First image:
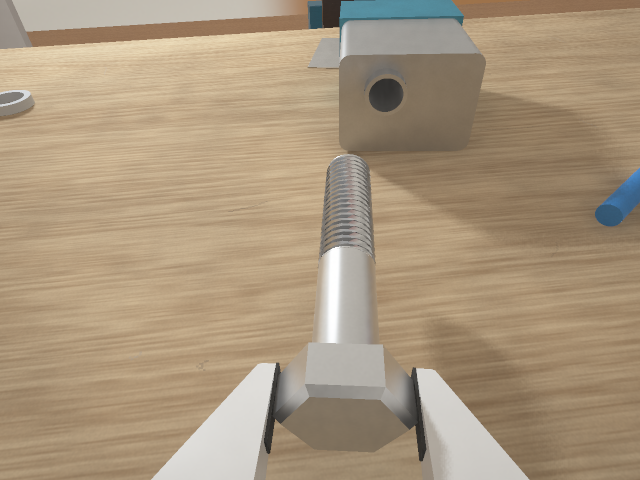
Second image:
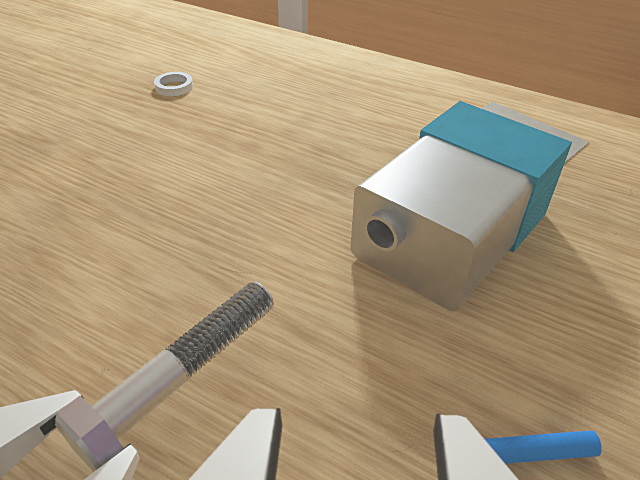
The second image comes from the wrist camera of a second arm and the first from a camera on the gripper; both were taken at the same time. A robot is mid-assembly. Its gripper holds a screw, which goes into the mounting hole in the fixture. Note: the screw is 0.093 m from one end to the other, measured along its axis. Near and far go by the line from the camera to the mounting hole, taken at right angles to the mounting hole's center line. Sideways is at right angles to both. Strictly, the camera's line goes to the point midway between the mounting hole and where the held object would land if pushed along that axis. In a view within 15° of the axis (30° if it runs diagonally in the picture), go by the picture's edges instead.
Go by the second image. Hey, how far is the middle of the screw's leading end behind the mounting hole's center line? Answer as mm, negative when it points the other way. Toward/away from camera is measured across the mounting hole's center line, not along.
+10.8
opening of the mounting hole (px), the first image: [386, 95]
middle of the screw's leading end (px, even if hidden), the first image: [348, 172]
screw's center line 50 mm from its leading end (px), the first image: [346, 270]
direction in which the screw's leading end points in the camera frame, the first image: [0.06, -0.65, 0.76]
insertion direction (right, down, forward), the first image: [0.06, -0.65, 0.76]
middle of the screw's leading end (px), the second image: [262, 295]
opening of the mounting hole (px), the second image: [380, 233]
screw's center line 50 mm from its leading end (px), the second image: [172, 367]
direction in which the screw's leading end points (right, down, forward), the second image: [0.64, -0.52, 0.57]
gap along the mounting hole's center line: 65.6 mm
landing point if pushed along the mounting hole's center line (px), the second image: [352, 221]
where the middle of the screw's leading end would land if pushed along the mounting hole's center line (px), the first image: [349, 99]
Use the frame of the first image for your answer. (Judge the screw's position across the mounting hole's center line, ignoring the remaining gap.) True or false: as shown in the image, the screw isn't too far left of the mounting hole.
False
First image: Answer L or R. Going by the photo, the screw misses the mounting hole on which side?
L
